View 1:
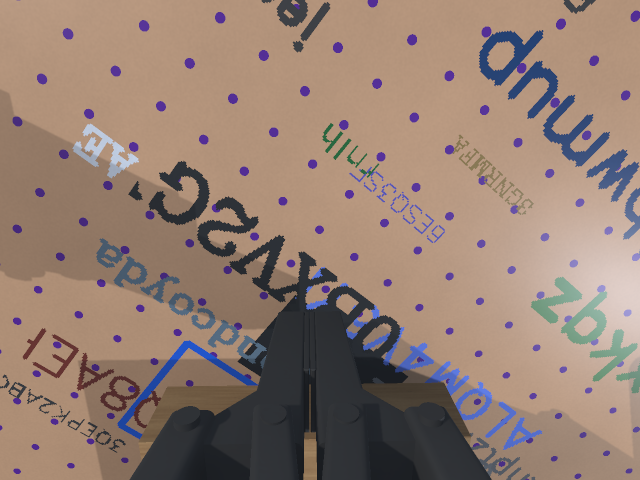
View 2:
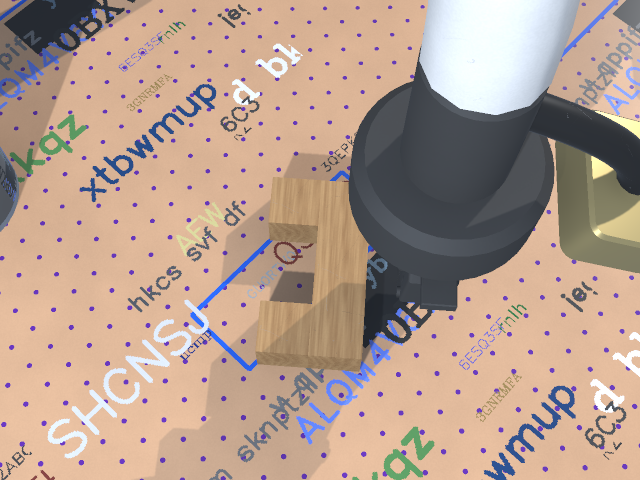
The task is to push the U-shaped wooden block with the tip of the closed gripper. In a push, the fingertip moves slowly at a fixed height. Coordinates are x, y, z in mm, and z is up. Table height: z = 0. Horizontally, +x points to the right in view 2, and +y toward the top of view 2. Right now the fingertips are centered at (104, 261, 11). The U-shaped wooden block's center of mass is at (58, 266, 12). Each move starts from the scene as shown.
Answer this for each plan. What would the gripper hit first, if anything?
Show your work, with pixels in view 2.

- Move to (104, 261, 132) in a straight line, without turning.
Path of the gripper's tip: (413, 282) to (449, 173)
Height above the table: 11 mm to 132 mm
Nothing is in the way.
Answer: Nothing

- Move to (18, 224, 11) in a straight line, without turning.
Path of the gripper's tip: (413, 282) to (238, 353)
Height above the table: 11 mm to 11 mm
After 19 mm, a finger hits the U-shaped wooden block at (363, 291).
Answer: The U-shaped wooden block

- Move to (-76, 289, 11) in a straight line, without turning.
Path of the gripper's tip: (413, 282) to (61, 228)
Height above the table: 11 mm to 11 mm
After 16 mm, a finger hits the U-shaped wooden block at (365, 272).
Answer: The U-shaped wooden block
